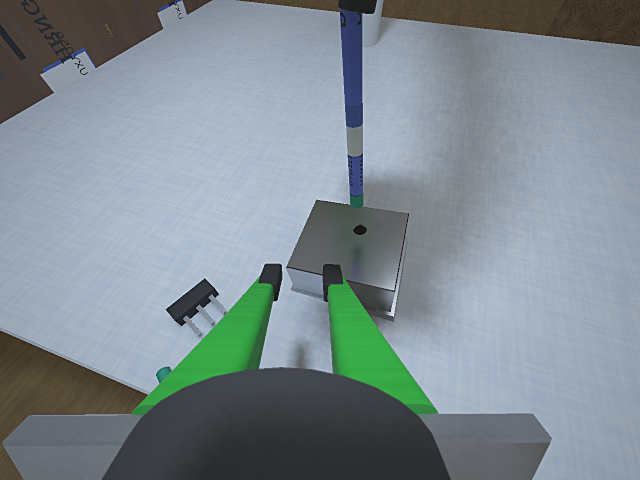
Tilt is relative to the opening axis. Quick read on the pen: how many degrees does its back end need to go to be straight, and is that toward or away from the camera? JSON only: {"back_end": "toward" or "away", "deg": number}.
{"back_end": "toward", "deg": 3}
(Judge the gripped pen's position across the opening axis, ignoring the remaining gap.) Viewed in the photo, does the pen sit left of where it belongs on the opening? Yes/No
Yes
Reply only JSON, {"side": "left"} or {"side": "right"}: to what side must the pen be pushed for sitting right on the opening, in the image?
{"side": "right"}
